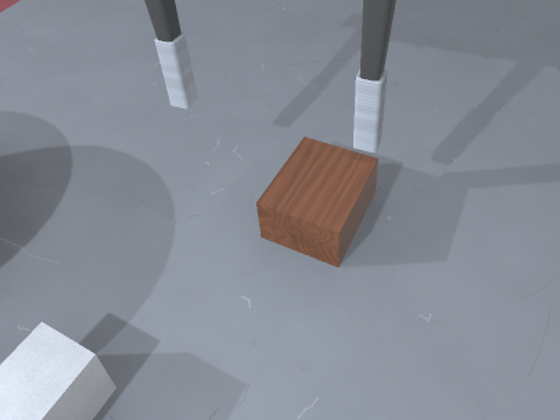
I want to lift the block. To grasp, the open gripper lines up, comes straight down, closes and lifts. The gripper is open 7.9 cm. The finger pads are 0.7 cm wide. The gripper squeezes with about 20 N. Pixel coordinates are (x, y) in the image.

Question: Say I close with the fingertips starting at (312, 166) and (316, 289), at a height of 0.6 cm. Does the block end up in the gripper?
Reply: No
